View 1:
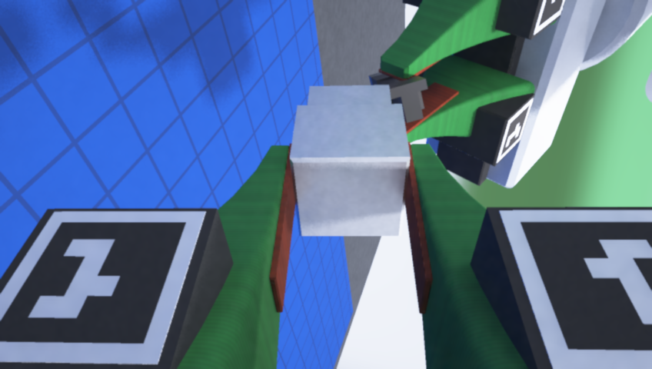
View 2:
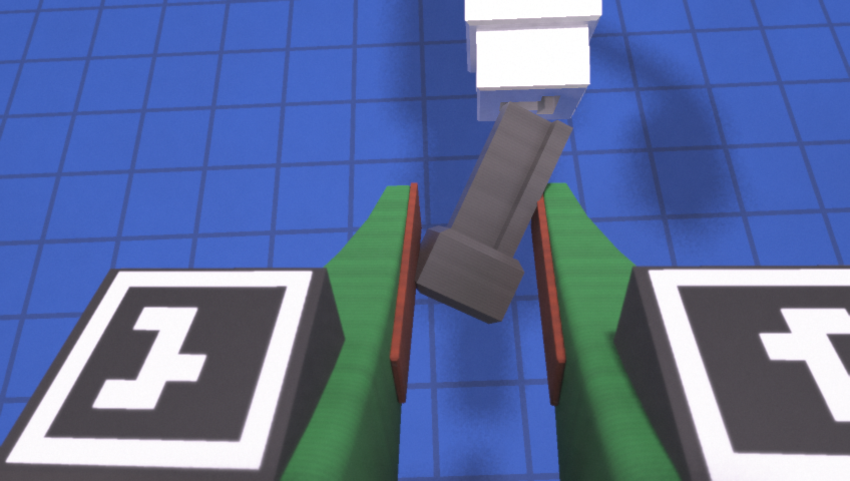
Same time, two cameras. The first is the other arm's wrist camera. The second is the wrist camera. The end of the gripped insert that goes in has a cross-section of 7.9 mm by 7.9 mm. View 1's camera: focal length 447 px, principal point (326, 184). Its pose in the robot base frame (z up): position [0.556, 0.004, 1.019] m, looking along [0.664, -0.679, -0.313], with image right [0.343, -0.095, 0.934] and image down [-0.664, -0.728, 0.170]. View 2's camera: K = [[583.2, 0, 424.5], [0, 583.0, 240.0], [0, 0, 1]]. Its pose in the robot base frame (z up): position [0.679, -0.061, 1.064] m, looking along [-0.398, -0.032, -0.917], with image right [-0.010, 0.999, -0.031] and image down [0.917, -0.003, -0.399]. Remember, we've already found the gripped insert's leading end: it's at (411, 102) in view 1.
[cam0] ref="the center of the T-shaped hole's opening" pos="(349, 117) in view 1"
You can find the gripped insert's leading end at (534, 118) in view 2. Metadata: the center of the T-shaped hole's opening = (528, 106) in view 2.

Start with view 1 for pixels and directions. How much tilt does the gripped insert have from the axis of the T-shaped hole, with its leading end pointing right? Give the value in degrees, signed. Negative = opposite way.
+6

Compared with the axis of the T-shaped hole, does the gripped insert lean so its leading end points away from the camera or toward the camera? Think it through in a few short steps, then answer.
Leading end at (411, 102)
20 mm back along its center line: (396, 92)
If it were straight, that would be at (402, 57)
The difference has a component of 30.0 px away from the camera
At about 3.58 px/mm, that's 30.0 / 3.58 = 8.4 mm
Its rear end leans asin(8.4 / 20) = 25° that way, so its leading end points toward the camera
Answer: toward

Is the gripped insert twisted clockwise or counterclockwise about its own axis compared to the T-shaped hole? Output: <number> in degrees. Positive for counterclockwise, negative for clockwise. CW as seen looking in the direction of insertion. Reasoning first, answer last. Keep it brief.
Across its leading end, its midline runs from (392, 107) to (429, 97)
Matched to the T-shaped hole, that would run from (392, 103) to (430, 101)
So it's rolled about 14° clockwise
Answer: -14
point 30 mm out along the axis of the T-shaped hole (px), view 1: (348, 48)
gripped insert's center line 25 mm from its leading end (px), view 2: (449, 298)
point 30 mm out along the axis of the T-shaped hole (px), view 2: (531, 309)
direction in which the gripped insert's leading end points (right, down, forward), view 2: [0.42, -0.91, 0.00]
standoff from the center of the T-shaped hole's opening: 5.8 mm
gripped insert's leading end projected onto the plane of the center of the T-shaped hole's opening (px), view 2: (533, 73)
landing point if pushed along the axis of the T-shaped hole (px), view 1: (414, 118)
